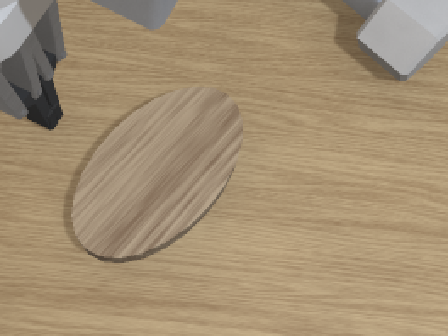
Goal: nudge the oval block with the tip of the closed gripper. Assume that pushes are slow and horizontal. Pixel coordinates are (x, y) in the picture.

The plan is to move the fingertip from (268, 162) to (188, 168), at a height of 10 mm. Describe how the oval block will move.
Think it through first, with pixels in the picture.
In the picture, it goes mostly left.
The center of mass is at (160, 171).
The push's line passes through the center of mass.
Pushing left, through the center of mass, slides it with almost no turn.
Answer: It slides along with almost no turn.
